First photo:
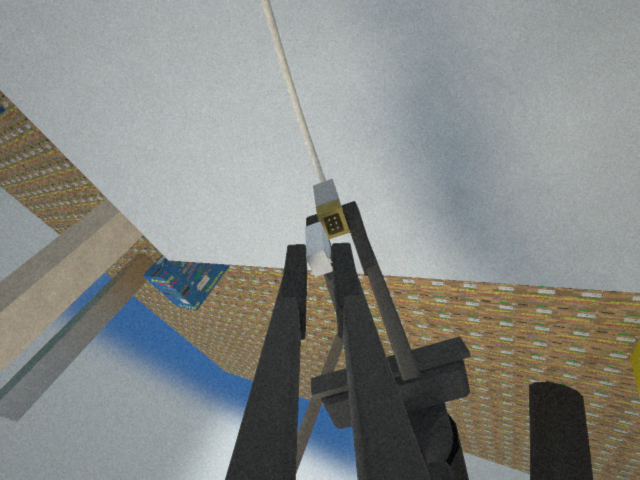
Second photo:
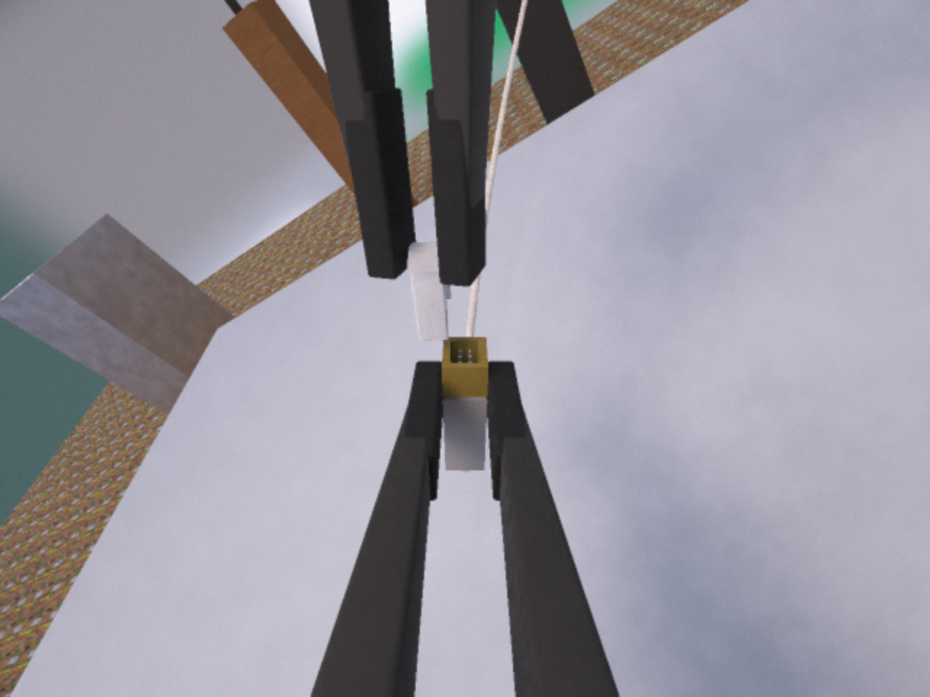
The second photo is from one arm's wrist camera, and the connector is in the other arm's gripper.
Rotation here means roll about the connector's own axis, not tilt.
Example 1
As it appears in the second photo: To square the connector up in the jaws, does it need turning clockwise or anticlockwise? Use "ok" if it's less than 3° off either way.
Clockwise

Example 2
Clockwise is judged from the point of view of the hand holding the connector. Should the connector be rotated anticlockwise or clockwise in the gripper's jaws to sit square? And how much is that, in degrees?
21° clockwise
